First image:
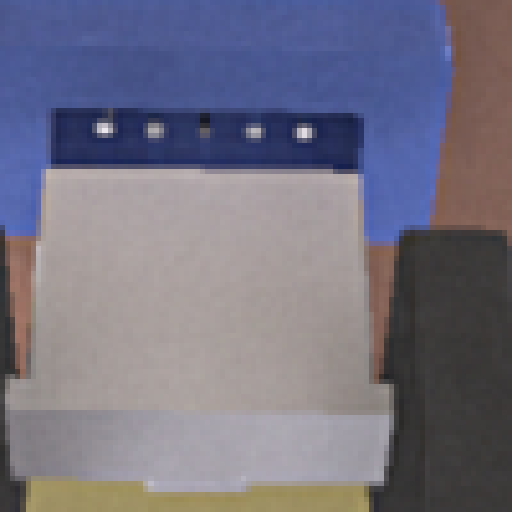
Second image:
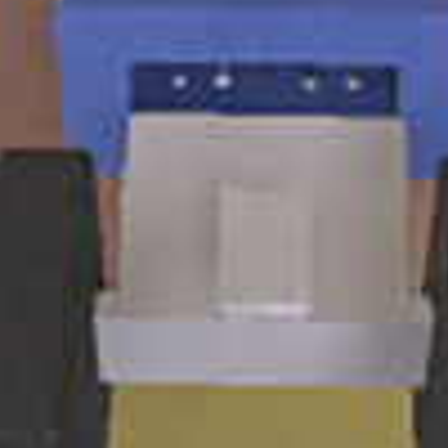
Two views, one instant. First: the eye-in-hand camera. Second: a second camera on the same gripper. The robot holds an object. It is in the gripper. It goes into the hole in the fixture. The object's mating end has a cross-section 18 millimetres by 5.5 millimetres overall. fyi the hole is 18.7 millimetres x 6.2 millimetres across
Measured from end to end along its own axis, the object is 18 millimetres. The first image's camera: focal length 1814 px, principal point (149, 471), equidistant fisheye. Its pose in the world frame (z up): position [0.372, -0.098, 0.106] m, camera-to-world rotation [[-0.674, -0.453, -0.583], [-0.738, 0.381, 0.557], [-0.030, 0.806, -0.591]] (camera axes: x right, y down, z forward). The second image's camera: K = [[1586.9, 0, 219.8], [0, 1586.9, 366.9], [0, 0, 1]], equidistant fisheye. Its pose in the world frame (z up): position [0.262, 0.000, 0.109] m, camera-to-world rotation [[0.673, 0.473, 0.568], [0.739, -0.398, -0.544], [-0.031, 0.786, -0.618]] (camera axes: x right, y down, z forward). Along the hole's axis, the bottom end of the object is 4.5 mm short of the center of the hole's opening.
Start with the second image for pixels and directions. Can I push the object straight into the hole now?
Yes. It's lined up and straight, so guide it straight in.
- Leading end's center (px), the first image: (201, 200)
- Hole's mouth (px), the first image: (204, 148)
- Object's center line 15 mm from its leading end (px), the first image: (198, 403)
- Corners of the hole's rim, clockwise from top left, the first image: (43, 107), (365, 113), (358, 188), (49, 183)
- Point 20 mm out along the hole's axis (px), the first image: (200, 413)
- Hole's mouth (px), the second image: (266, 97)
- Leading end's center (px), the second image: (266, 143)
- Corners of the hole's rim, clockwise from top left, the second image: (127, 61), (406, 65), (399, 133), (131, 128)
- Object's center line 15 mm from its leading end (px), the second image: (263, 316)
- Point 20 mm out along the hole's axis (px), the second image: (262, 321)
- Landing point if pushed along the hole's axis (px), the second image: (267, 98)
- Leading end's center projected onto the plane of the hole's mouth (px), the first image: (202, 147)
